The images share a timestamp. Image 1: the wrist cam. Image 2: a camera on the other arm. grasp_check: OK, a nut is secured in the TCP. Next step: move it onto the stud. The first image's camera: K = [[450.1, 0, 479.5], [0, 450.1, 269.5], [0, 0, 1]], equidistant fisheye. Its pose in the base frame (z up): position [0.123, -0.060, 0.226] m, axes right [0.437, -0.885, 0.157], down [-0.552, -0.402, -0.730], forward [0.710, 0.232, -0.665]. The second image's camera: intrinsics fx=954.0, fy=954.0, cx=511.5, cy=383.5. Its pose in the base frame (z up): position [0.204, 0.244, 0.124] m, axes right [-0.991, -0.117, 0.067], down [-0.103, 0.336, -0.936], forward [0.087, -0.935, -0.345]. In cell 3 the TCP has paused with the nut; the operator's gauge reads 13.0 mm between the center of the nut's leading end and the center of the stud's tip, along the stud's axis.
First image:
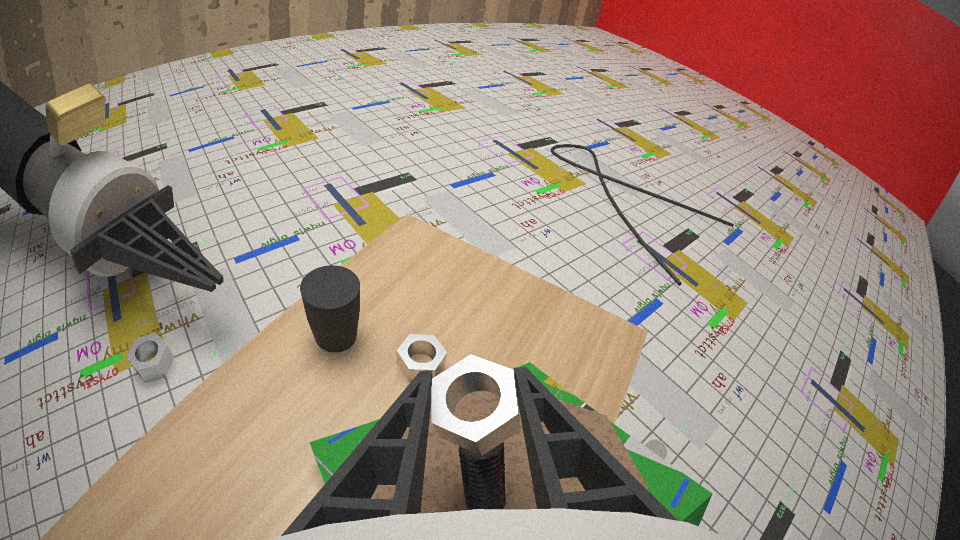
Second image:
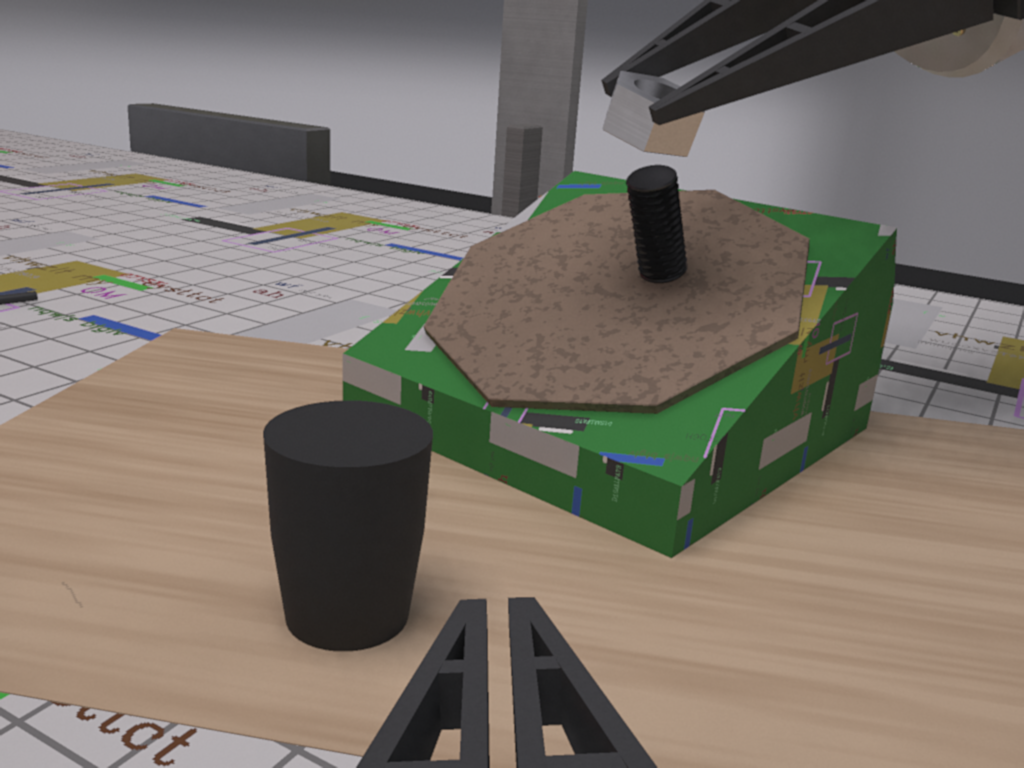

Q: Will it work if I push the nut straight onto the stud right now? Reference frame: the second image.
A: No. Tilt the nut's rear end 27° left and 6° closer to the camera, pivoting on its leading end. Then slide it straight on.
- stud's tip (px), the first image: (480, 442)
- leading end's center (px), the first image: (479, 413)
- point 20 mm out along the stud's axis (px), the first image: (477, 397)
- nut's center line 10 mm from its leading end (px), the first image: (474, 401)
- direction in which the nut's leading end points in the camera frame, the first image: [0.14, 0.66, 0.74]
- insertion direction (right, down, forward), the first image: [0.05, 0.93, 0.37]
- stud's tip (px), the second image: (651, 176)
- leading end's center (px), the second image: (645, 135)
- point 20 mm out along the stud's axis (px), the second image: (643, 113)
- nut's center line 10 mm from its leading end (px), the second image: (657, 103)
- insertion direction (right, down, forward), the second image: [0.20, 0.77, 0.61]
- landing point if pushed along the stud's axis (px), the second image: (650, 175)
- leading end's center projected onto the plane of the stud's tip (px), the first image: (481, 442)

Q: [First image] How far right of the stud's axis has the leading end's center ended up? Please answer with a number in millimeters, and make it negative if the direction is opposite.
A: +0.2

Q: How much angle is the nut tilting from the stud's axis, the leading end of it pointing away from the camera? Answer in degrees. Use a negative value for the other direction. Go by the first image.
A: +26

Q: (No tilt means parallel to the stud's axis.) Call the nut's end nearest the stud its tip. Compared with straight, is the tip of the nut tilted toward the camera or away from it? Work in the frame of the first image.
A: The tip is tilted 26° away from the camera.
